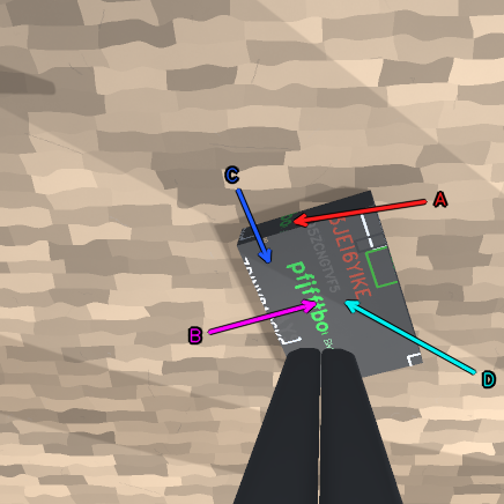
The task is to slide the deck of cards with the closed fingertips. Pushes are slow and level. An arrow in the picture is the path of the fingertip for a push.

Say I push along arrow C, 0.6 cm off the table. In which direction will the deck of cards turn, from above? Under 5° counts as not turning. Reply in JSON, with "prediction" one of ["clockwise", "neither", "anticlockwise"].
{"prediction": "anticlockwise"}

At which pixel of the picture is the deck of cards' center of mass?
(334, 297)

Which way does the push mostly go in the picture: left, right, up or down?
down

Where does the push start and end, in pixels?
From (238, 190) to (268, 260)
